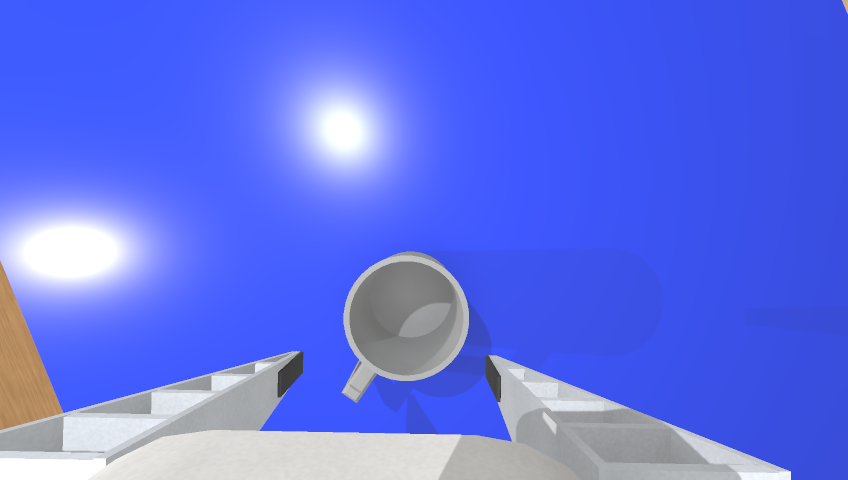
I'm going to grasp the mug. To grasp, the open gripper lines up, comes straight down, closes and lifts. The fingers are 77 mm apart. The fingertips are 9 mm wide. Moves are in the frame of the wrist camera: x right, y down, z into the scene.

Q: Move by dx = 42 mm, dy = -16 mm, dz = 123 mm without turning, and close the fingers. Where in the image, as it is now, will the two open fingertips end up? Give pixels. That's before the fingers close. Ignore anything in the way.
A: (411, 286) and (514, 289)

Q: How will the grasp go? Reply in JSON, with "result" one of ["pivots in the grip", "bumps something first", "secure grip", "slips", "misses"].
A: {"result": "secure grip"}
